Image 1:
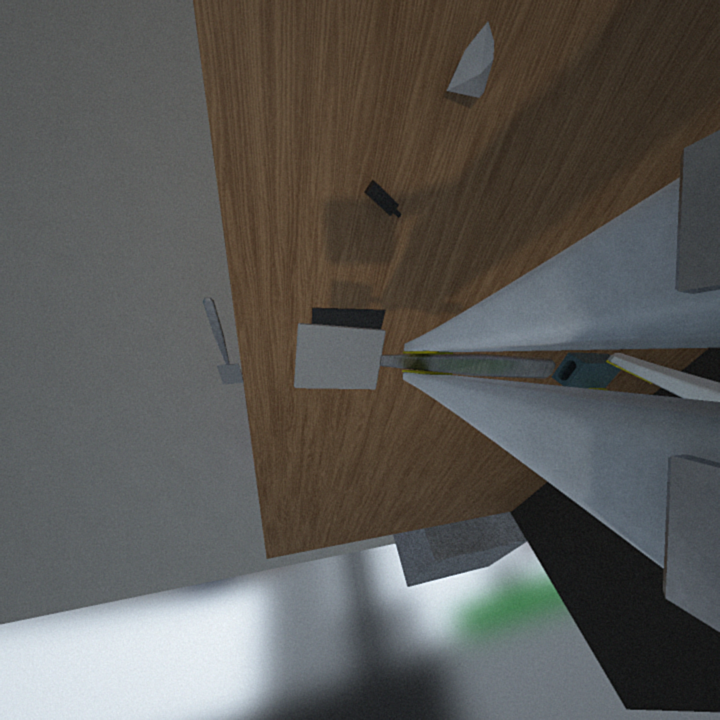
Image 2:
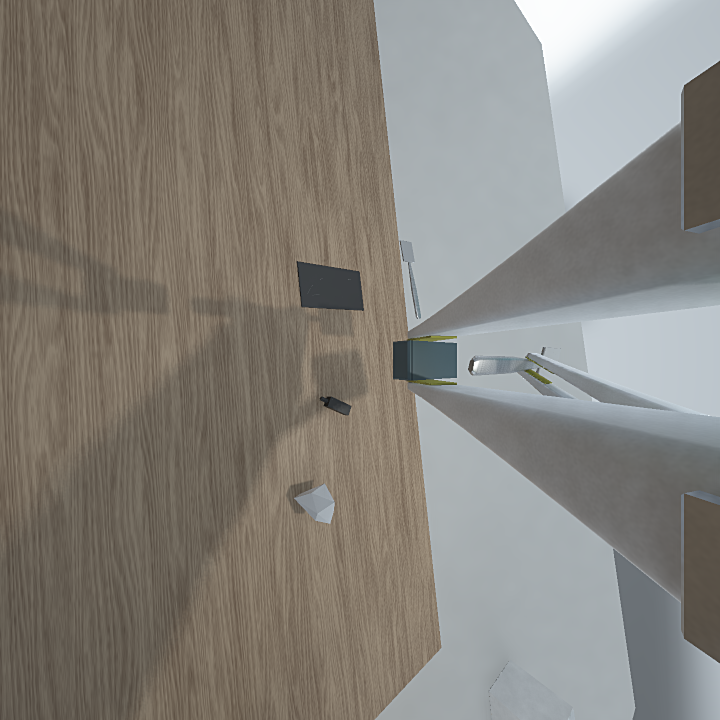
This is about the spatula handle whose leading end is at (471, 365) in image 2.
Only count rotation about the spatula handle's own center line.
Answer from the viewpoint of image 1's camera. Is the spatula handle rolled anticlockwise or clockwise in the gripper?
clockwise
